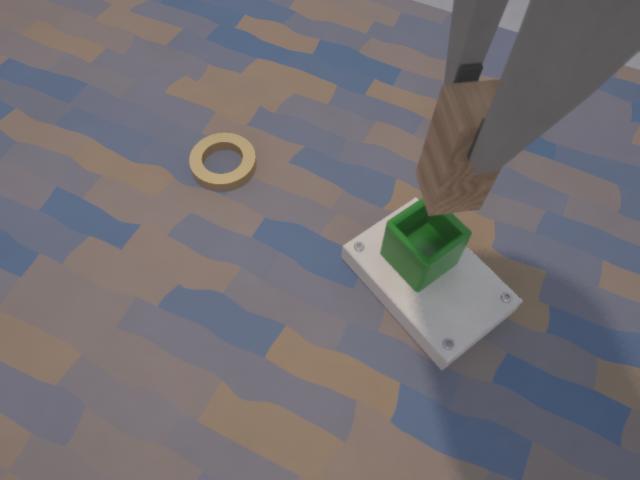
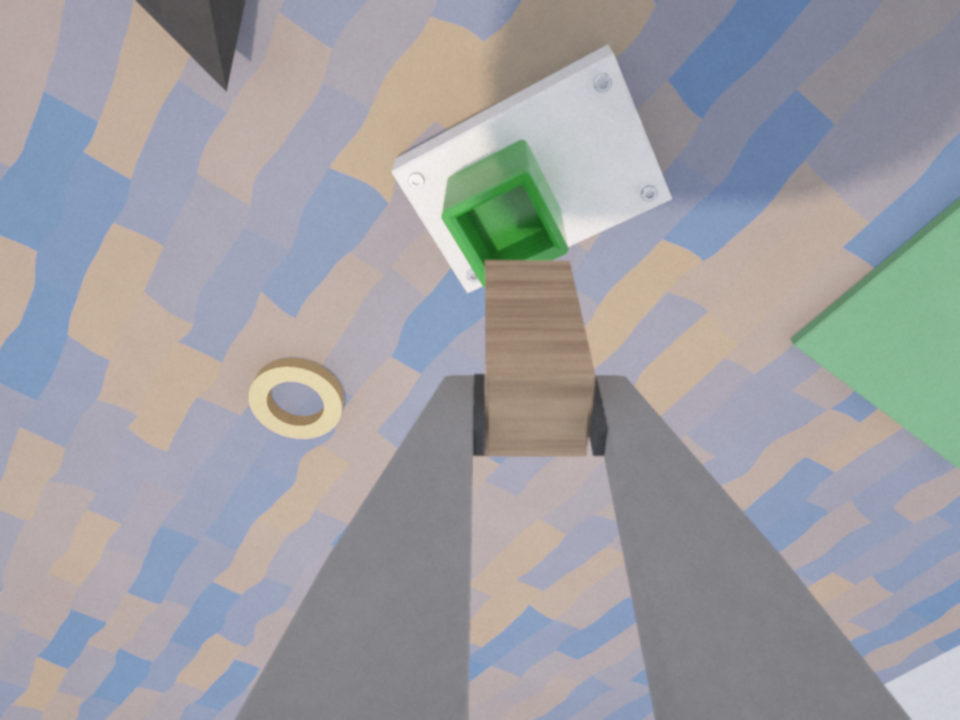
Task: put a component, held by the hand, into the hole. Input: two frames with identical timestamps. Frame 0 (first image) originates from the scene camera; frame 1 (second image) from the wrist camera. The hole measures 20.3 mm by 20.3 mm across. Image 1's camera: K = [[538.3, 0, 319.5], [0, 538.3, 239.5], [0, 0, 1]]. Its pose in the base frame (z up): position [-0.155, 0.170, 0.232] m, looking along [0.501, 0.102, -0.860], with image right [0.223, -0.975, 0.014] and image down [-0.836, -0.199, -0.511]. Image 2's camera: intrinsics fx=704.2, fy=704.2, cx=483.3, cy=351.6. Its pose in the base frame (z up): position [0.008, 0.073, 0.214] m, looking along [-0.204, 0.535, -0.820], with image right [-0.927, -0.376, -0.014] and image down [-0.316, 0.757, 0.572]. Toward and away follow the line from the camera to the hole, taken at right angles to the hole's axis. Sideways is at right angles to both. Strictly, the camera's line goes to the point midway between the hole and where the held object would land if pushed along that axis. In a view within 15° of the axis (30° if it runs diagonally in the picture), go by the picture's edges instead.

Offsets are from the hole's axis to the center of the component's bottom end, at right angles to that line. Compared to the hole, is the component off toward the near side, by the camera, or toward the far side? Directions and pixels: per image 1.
Toward the near side, 4.2 mm.
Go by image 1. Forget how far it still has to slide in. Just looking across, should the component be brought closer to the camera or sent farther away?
farther away
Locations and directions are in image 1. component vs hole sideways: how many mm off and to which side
1.6 mm, right
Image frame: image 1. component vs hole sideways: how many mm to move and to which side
1.6 mm, left
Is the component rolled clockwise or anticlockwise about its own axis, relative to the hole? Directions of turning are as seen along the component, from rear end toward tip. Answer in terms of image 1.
Clockwise
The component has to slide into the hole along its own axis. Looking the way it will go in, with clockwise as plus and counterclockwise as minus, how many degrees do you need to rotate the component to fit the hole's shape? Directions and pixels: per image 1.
-28.1°
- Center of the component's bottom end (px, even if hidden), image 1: (446, 192)
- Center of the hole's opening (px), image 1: (429, 227)
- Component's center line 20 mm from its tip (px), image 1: (460, 157)
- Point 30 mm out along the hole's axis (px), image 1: (444, 185)
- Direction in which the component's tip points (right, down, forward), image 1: [-0.03, 0.50, 0.86]
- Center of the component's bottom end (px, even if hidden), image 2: (525, 296)
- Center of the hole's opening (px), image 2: (505, 233)
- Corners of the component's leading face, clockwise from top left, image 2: (488, 262), (566, 262), (561, 328), (487, 328)
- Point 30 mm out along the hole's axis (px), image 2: (506, 288)
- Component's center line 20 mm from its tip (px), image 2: (530, 342)
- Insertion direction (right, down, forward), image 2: [0.01, -0.57, 0.82]
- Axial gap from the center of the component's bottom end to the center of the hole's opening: 32.1 mm
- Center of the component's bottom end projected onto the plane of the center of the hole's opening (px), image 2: (521, 236)
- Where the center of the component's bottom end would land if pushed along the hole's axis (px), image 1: (430, 236)
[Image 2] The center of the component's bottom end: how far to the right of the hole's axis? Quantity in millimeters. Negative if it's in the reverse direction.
4.4
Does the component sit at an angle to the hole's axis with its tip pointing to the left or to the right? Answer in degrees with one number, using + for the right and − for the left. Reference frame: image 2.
-0.9
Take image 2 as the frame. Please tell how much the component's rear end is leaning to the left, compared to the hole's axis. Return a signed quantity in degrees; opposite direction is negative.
-0.9
